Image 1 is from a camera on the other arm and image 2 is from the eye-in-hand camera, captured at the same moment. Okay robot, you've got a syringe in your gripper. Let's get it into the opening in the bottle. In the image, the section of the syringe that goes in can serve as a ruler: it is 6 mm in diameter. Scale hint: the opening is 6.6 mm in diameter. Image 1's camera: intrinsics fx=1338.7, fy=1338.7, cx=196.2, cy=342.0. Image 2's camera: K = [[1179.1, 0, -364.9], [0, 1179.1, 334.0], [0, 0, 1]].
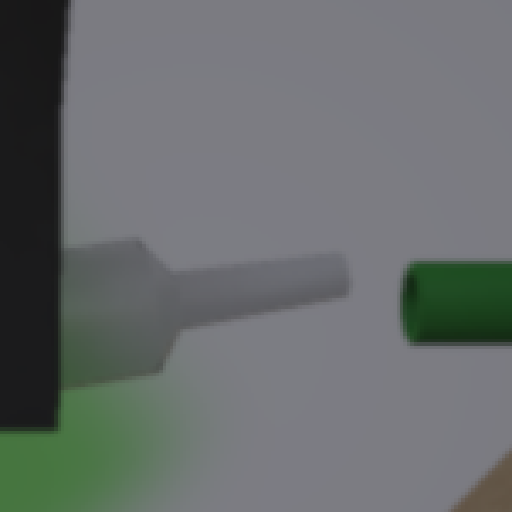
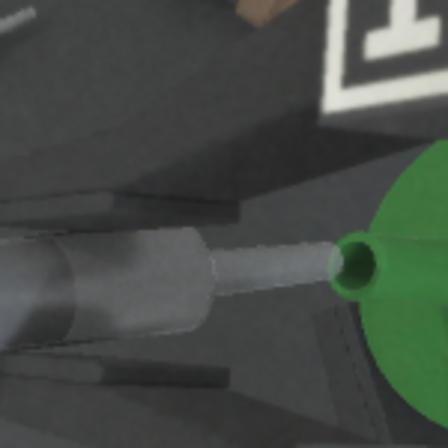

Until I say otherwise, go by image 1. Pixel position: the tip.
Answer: (342,274)
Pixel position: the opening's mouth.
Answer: (409,303)
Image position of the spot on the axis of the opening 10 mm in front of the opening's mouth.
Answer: (316,303)
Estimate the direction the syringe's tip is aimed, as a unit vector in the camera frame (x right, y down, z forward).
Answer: [0.97, -0.16, 0.20]
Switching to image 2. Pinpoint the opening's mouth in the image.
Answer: (353,265)
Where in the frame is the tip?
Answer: (329,260)
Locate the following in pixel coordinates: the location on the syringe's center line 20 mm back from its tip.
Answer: (187,275)
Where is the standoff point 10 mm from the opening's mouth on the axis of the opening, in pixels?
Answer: (293,261)
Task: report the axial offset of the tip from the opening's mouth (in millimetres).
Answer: 7.4 mm
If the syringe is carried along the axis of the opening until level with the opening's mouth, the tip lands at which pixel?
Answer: (374,264)
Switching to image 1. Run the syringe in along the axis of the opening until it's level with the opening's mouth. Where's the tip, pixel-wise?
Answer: (411,274)
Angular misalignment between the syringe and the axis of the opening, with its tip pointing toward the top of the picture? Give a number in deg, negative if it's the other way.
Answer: 9
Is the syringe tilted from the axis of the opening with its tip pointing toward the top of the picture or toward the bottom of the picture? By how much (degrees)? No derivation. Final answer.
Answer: Up, 9°
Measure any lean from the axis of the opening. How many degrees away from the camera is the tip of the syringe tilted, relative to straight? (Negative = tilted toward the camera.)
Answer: 7°
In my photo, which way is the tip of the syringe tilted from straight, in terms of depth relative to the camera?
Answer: Away from the camera
